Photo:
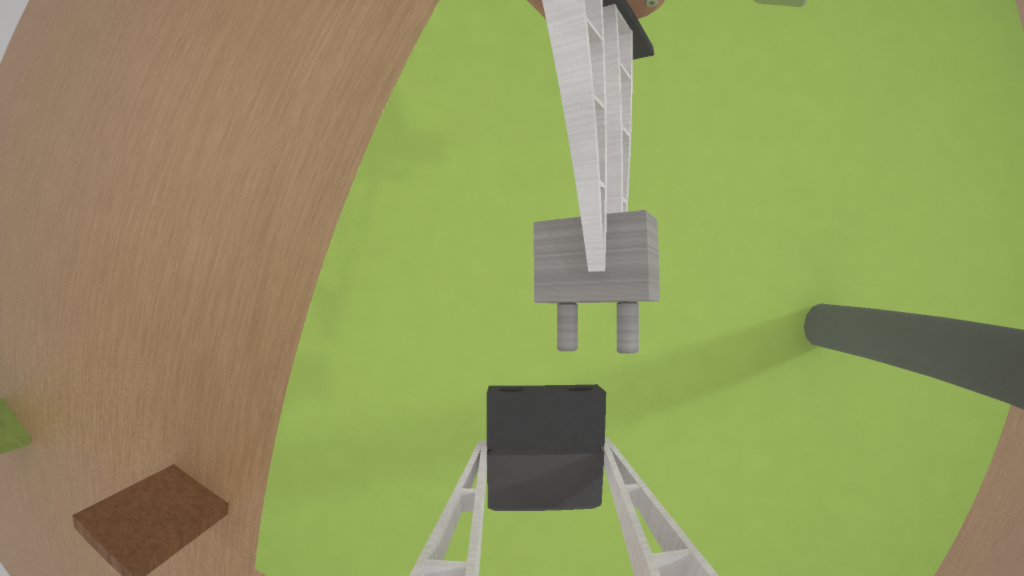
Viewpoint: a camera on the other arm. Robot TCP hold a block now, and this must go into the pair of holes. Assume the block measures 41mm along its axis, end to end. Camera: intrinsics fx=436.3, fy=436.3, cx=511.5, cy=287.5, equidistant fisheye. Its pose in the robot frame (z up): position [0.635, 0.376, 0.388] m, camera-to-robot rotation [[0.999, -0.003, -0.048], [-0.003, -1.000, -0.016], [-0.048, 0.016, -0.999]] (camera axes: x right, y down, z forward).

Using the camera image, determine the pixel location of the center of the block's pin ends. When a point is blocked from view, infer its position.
(596, 351)
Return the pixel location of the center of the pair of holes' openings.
(545, 389)
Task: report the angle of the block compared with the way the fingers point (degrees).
0
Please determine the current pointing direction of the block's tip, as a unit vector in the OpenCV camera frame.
[0.00, 1.00, -0.06]
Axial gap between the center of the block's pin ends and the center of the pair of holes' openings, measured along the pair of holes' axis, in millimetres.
10 mm
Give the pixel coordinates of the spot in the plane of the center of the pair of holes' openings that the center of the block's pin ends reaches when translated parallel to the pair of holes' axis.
(596, 384)
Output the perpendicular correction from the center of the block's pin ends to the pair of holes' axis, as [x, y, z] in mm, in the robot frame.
[-15.8, 0.5, 7.0]
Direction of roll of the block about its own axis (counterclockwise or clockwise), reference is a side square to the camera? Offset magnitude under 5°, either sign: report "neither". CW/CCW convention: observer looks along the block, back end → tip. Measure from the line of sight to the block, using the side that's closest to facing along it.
Clockwise
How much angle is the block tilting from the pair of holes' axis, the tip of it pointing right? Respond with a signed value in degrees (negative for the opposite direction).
0
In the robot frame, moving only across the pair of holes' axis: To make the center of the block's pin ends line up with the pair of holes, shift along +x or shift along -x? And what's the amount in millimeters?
16 mm -x
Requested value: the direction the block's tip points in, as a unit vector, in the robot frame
[0.00, -1.00, 0.07]
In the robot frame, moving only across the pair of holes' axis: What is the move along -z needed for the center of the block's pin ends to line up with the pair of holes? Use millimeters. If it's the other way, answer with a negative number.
-7
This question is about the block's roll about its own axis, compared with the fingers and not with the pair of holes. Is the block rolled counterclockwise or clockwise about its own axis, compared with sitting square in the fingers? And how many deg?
0°
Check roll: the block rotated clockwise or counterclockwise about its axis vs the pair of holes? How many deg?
33° clockwise
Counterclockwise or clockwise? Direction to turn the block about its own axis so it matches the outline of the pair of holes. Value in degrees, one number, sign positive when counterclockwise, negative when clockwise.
+33
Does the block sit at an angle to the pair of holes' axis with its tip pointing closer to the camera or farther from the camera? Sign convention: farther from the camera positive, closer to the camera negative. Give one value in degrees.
0
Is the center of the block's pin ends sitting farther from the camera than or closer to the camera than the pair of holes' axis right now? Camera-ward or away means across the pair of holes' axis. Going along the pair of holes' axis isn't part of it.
Farther
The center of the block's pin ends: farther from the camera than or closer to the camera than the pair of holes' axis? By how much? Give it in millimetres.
8 mm farther
